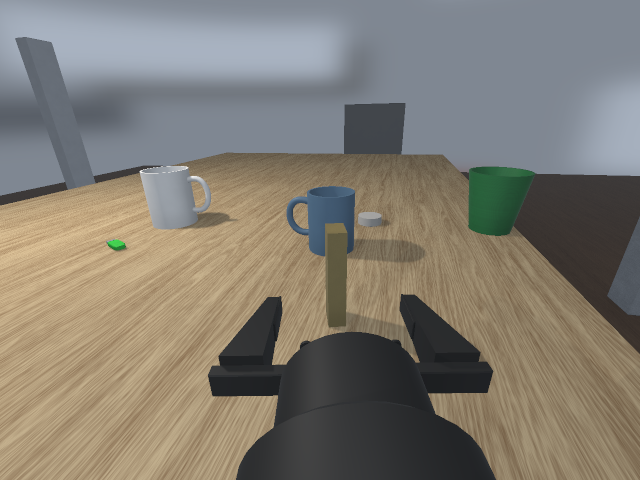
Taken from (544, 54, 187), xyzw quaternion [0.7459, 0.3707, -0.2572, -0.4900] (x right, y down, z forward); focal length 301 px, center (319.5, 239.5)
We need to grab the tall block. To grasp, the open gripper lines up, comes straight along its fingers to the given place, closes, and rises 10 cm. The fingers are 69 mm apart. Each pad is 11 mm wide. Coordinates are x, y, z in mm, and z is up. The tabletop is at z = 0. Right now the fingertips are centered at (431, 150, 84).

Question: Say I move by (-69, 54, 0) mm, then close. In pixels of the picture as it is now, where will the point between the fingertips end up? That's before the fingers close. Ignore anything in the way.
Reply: (337, 243)

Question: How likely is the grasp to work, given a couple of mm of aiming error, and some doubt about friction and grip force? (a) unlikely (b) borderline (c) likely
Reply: c

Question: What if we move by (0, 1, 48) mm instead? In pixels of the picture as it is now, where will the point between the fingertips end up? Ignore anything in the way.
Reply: (343, 225)

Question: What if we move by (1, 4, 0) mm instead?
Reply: (347, 301)

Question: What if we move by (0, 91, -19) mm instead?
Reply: (430, 281)

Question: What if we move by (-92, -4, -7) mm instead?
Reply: (264, 260)

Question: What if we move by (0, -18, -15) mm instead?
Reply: (316, 335)

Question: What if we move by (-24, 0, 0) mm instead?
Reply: (316, 286)

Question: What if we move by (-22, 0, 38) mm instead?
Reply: (317, 232)
